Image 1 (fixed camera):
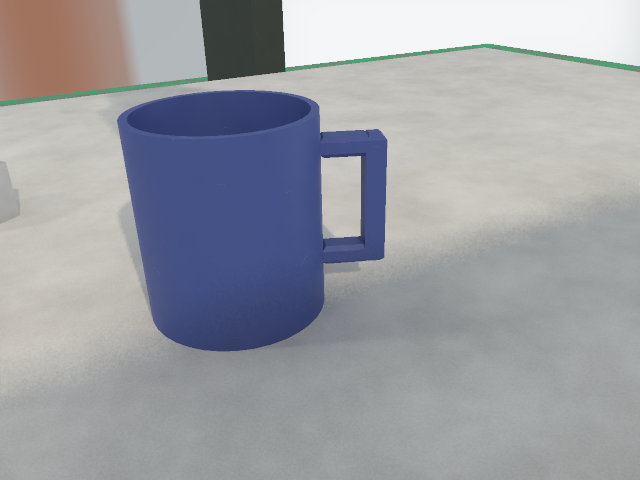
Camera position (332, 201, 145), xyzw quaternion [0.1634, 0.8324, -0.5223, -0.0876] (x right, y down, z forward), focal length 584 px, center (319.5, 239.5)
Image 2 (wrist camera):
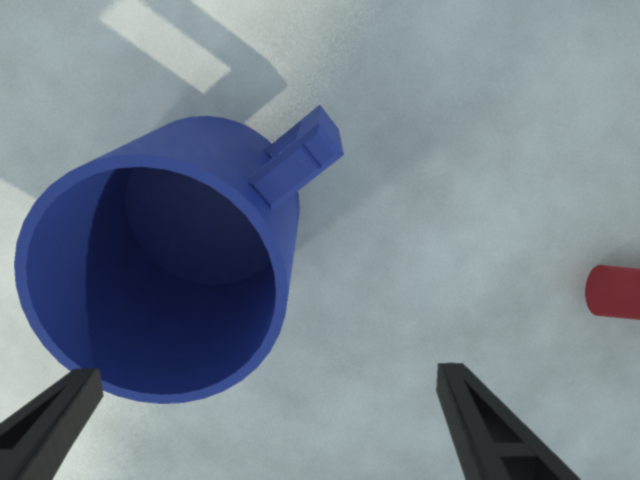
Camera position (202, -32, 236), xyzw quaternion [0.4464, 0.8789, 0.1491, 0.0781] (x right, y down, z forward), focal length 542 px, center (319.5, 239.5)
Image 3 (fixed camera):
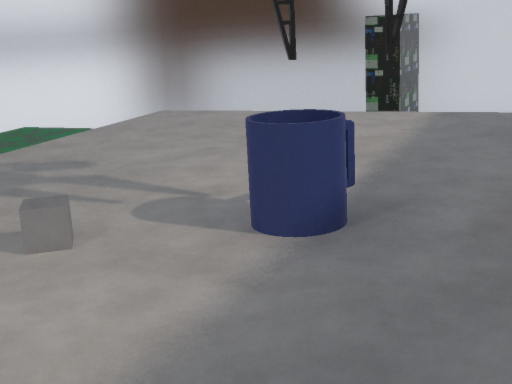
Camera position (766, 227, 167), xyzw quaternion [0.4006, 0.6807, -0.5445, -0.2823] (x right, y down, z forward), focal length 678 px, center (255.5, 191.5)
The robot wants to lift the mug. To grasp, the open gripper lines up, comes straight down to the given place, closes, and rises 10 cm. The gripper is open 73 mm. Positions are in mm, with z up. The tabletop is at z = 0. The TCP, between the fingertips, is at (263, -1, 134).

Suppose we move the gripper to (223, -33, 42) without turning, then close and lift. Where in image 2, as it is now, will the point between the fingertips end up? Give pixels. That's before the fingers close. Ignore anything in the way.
(284, 100)

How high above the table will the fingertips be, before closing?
42 mm

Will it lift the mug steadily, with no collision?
No
